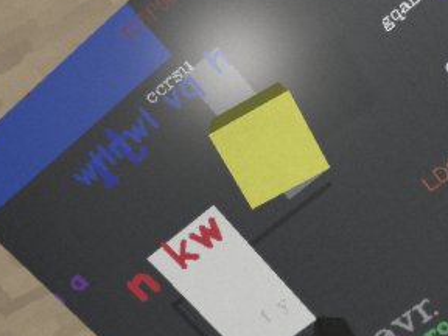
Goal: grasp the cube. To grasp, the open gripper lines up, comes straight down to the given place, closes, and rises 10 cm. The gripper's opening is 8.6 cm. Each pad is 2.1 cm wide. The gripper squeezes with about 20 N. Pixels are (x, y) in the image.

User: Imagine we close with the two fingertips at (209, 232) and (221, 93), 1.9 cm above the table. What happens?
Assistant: It slips out as the fingers close.
